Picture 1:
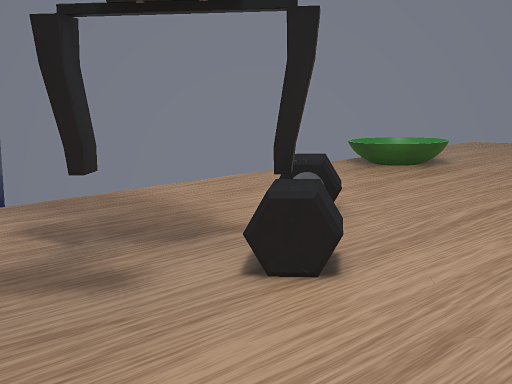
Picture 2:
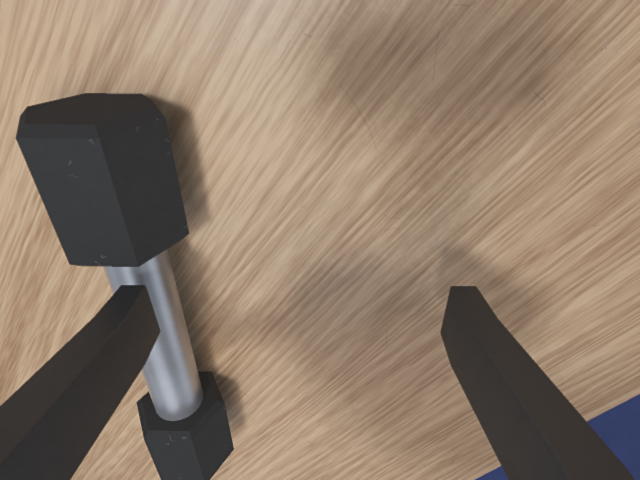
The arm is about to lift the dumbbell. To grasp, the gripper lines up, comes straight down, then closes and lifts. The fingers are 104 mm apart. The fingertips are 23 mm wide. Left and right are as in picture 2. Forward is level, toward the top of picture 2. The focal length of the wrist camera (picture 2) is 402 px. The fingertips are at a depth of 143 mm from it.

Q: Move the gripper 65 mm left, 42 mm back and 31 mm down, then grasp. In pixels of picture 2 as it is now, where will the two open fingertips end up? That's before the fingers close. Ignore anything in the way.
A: (61, 326) and (276, 327)

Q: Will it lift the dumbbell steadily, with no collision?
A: Yes.

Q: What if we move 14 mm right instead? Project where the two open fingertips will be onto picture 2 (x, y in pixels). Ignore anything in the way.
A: (193, 310) and (485, 311)

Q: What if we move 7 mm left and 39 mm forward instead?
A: (102, 216) and (444, 216)
